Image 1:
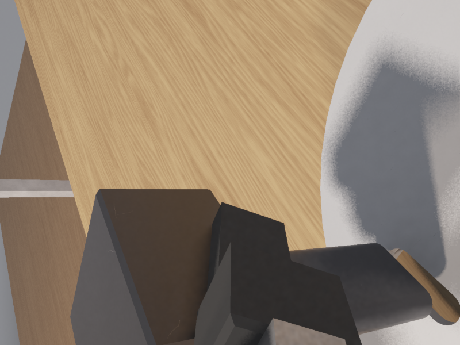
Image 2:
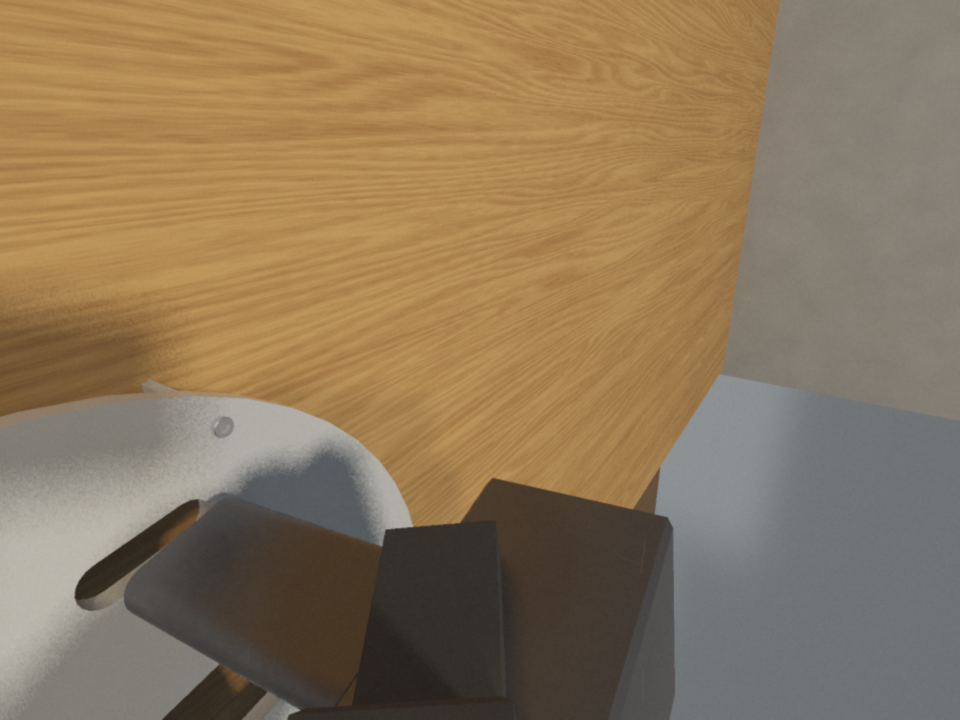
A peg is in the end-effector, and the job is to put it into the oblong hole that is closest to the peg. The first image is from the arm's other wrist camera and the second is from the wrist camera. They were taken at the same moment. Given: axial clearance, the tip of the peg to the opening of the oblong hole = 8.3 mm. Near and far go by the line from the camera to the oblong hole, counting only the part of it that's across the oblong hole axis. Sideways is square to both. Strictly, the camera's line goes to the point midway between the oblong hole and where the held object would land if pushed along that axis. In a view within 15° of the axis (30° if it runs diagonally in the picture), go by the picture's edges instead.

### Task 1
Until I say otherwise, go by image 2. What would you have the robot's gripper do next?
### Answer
Tilt the peg's back end 6° down in the image, pivoting on its tip. Move the peg 0.46 cm down in the image and 0.14 cm closer to the camera. Then slide it straight in.
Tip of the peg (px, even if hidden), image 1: [397, 278]
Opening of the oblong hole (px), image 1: [419, 285]
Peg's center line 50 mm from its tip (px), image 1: [288, 296]
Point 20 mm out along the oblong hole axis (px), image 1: [389, 293]
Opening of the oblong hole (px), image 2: [149, 551]
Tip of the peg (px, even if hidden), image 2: [187, 550]
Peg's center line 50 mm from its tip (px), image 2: [348, 620]
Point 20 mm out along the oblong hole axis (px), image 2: [197, 586]
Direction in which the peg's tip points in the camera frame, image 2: [-0.87, -0.09, 0.49]
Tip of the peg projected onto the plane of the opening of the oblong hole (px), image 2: [168, 537]
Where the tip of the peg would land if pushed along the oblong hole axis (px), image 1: [409, 275]
